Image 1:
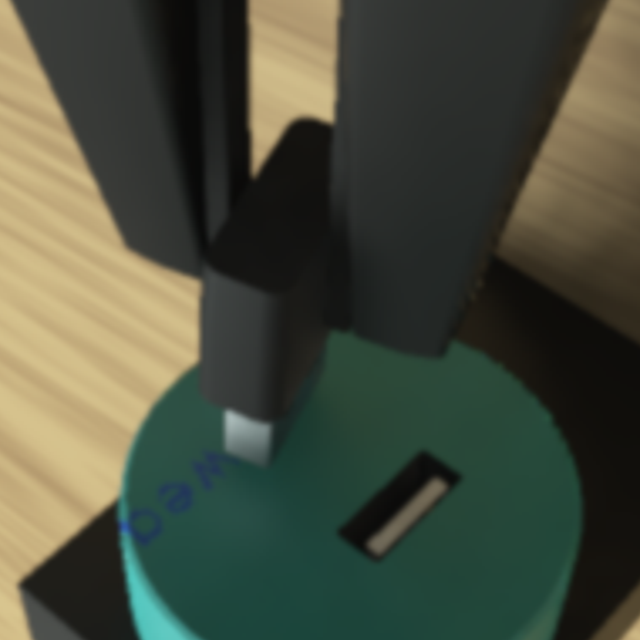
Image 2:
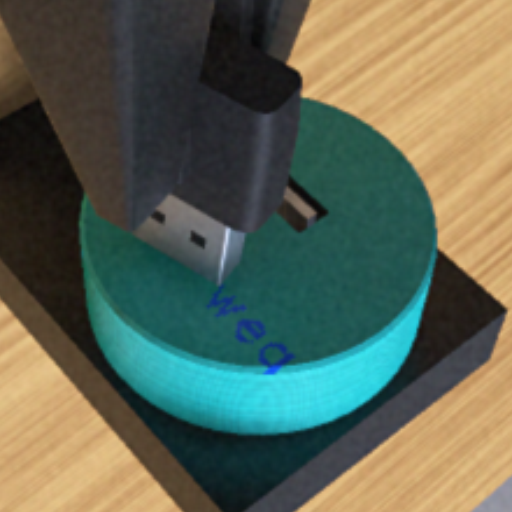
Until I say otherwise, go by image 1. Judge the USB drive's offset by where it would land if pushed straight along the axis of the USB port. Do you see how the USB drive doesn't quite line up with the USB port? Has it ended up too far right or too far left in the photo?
It's ended up too far left.
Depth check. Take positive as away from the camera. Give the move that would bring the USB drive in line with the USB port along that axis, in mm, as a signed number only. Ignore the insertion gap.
-9
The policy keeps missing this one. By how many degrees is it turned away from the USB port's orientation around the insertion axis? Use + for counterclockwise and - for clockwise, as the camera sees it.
17°
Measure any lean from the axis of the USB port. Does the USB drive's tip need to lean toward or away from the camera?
It needs to lean toward the camera.
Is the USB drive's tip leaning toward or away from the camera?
It's leaning away from the camera.
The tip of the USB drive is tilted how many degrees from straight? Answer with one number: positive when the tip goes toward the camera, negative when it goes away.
-4°
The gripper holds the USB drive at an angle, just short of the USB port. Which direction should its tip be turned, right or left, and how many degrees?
Right, 3 degrees
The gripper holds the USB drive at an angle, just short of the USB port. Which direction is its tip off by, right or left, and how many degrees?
Left, 3 degrees
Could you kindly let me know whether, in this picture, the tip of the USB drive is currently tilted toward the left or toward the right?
The tip is tilted toward the left.
